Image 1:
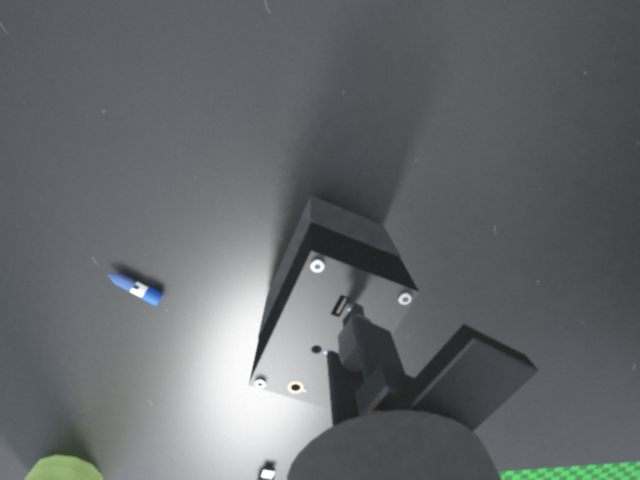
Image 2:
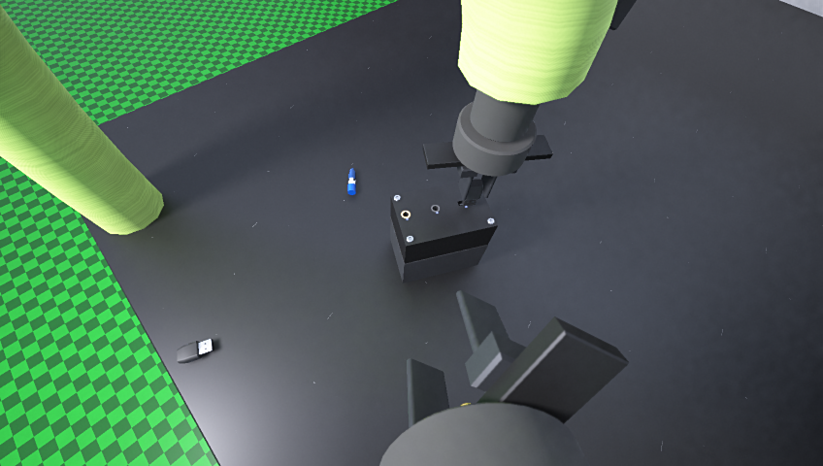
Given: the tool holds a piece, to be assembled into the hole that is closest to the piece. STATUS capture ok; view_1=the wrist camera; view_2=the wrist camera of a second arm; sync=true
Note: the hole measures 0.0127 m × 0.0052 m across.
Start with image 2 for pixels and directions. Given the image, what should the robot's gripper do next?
Twist the piece 6° counterclockwise, as seen from its tail end. Move the piece 4.5 mm left and 3.6 mm away from the camera. Then push it straight in.
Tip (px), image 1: [352, 313]
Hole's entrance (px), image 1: [340, 306]
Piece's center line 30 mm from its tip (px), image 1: [358, 358]
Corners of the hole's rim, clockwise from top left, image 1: [340, 294], [350, 297], [339, 317], [330, 314]
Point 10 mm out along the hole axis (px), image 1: [341, 318]
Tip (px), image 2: [468, 203]
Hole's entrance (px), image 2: [464, 202]
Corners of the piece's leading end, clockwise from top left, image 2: [462, 202], [474, 201], [475, 204], [463, 206]
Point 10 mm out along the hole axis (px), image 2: [466, 196]
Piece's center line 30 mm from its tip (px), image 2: [474, 183]
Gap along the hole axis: 5.0 mm
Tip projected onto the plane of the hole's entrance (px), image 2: [467, 206]
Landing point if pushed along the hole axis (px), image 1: [351, 307]
